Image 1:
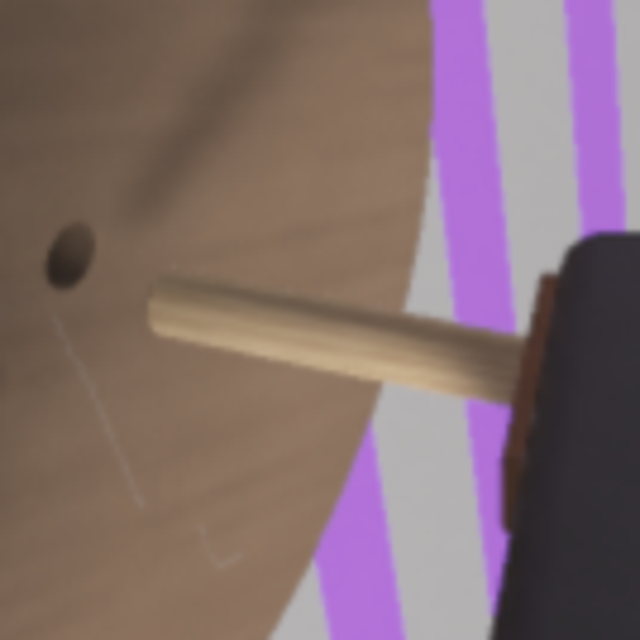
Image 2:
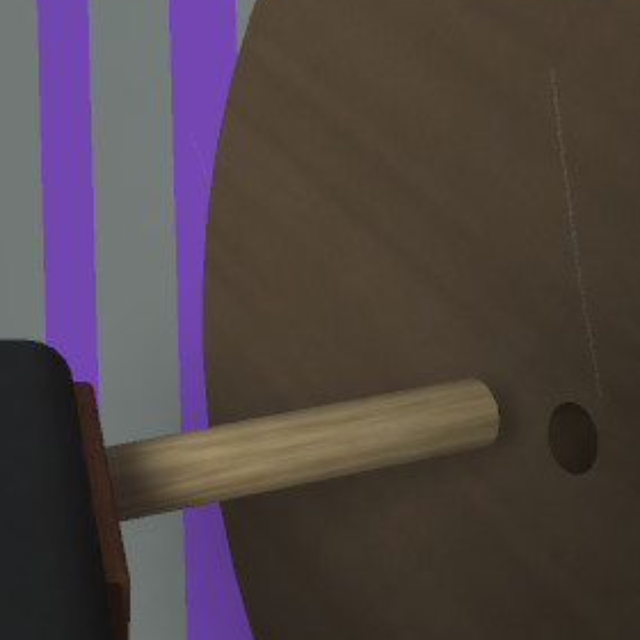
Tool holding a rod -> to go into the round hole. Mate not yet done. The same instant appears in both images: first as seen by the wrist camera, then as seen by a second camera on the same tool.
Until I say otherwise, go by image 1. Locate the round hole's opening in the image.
(70,256)

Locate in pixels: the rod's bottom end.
(160,299)

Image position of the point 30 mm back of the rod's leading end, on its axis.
(475,362)

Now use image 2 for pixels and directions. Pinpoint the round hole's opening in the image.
(572,438)

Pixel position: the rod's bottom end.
(486,410)

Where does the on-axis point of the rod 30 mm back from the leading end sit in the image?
(159,475)

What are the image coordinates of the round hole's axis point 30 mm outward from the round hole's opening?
(260,469)

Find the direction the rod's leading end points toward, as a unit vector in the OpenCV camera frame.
[0.92, -0.10, 0.39]

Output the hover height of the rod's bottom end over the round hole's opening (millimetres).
8 mm

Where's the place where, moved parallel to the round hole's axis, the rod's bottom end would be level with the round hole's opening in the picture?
(563,403)

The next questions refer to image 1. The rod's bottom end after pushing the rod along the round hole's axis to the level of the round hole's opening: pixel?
(84,276)

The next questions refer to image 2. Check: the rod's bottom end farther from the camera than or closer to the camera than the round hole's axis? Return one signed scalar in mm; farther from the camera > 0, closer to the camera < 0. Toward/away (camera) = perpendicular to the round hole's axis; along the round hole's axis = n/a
0

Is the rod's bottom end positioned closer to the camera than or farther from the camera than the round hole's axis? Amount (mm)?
0 mm

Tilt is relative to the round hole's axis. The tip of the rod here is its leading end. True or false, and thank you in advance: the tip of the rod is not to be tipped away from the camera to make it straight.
False

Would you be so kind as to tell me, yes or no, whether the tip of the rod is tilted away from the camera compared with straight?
No

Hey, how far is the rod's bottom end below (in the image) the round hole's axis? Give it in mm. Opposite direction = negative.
-3

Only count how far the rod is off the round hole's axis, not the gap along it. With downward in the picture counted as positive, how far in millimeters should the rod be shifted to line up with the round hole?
+3 mm

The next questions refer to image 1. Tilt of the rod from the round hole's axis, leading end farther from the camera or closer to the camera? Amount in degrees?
Farther, 3°

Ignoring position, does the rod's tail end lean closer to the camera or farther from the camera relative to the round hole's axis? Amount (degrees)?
Closer, 3°
